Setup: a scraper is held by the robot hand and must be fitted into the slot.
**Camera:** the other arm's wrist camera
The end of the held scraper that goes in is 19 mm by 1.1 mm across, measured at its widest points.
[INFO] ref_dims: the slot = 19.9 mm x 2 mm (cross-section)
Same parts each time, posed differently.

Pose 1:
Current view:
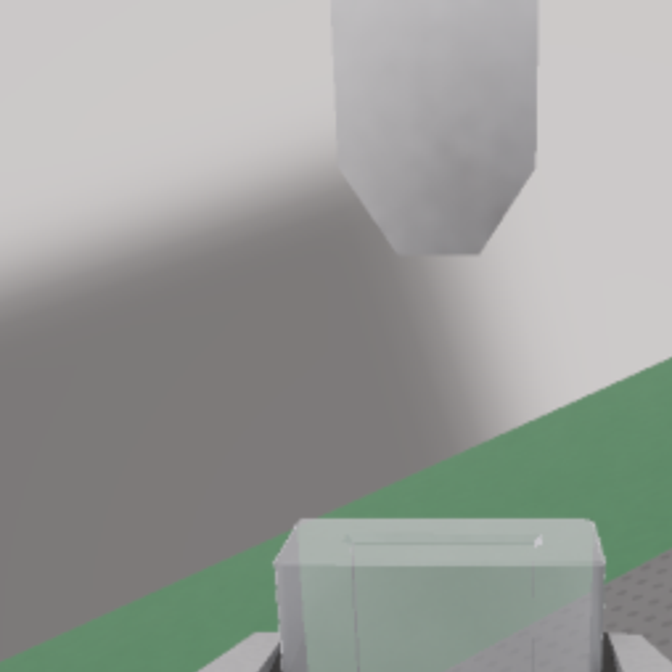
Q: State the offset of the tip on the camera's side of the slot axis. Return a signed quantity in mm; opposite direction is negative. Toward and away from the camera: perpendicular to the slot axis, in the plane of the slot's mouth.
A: 0.0

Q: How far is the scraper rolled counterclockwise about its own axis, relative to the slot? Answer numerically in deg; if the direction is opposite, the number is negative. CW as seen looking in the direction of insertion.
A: 0

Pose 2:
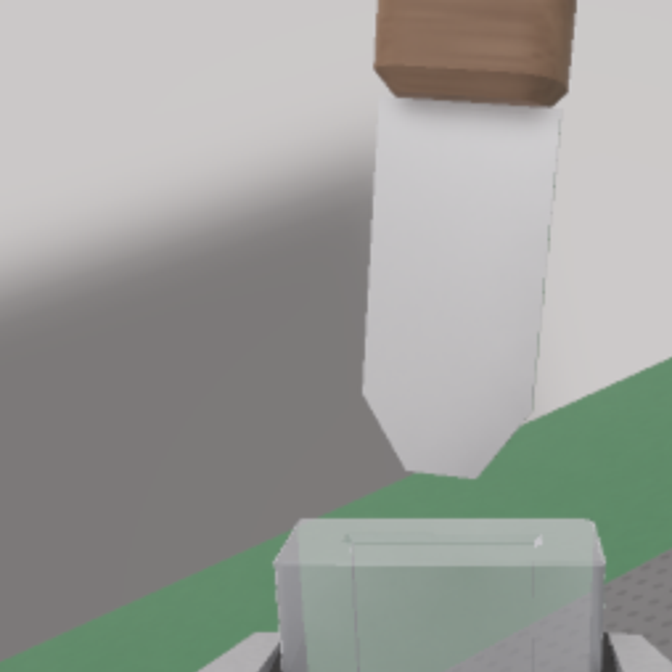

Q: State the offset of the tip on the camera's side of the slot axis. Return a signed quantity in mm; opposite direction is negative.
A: -6.1

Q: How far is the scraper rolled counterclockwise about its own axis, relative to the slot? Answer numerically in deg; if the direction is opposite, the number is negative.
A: -11

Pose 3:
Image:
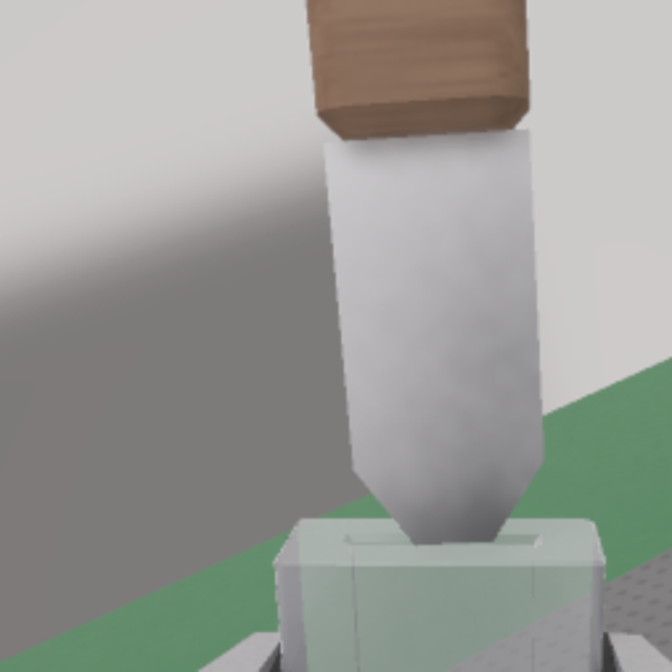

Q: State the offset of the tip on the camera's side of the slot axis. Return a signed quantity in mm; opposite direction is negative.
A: 8.0

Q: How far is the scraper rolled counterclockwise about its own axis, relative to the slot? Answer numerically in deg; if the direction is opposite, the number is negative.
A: -1

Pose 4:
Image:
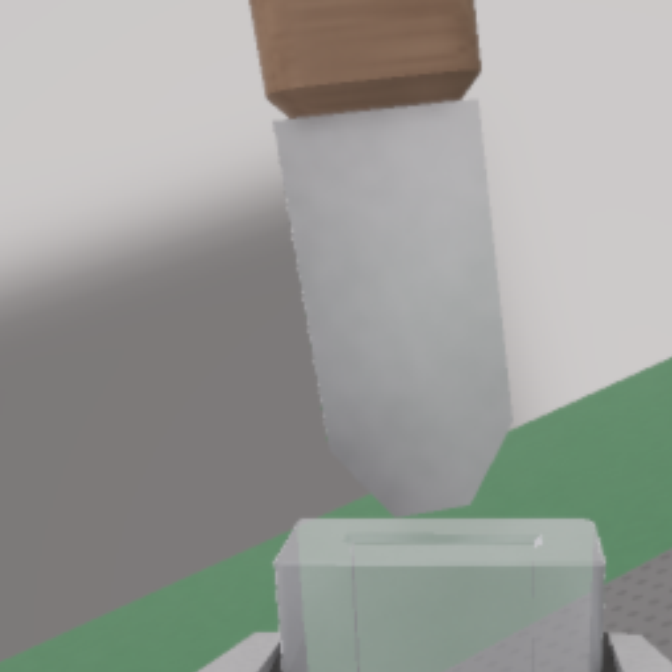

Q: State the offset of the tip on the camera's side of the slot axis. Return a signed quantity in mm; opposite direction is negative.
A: 3.5

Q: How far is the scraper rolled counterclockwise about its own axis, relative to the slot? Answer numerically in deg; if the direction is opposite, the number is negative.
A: 13

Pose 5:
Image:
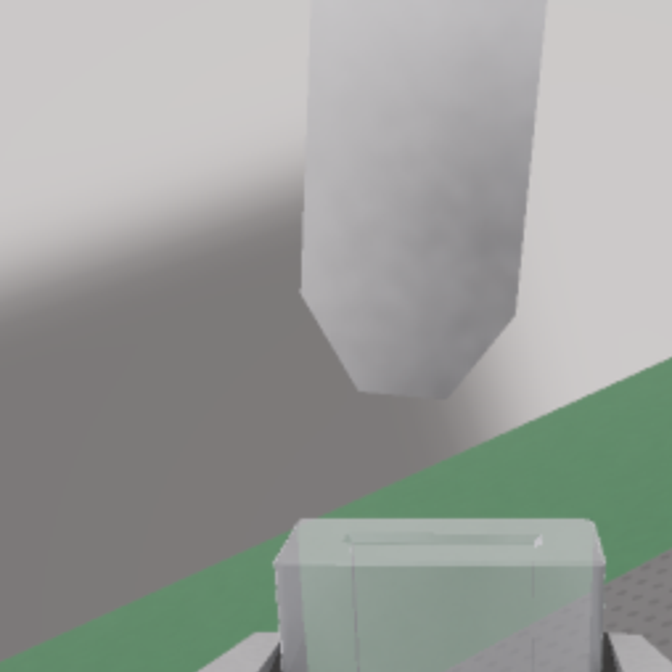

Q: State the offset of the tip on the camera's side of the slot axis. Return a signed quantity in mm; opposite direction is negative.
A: 13.7

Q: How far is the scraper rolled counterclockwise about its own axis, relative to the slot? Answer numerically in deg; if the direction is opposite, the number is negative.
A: 0

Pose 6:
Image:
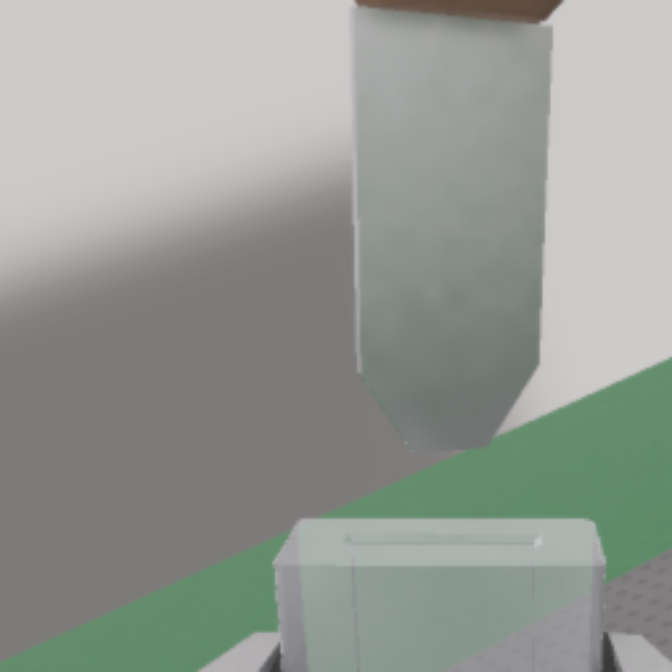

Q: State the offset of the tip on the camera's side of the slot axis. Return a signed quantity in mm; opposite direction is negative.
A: 6.1

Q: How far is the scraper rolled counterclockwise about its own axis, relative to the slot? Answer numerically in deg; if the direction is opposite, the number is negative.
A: 27

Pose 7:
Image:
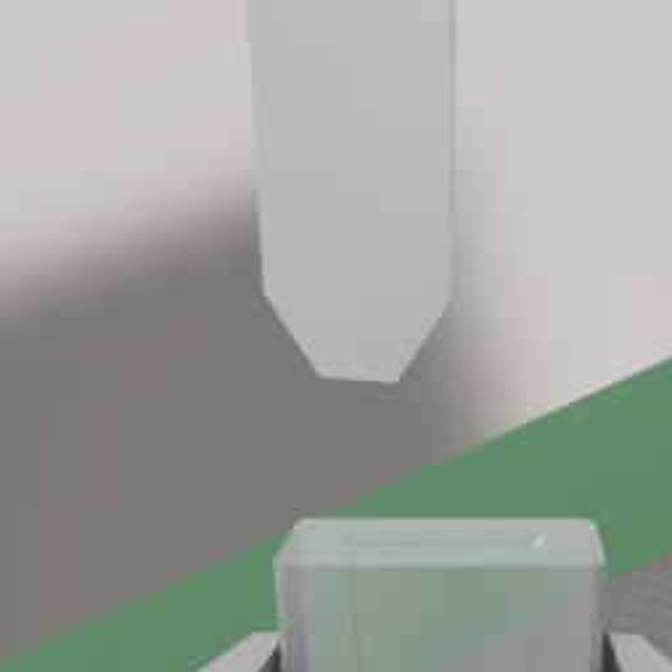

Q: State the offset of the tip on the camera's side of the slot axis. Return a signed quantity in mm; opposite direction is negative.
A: 2.3

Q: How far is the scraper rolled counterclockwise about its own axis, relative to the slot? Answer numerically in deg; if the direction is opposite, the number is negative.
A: -13

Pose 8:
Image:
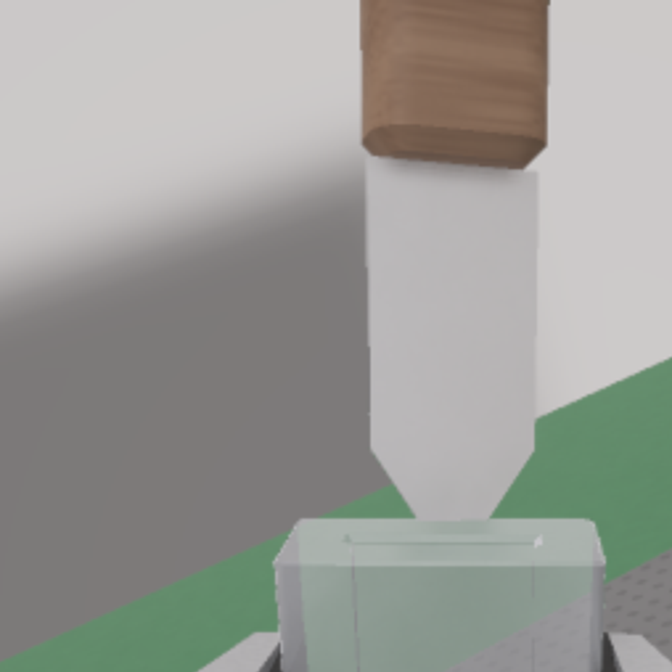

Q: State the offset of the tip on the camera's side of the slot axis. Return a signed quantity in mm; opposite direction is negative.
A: -5.3

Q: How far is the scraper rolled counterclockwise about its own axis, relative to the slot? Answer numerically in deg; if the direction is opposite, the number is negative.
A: 18
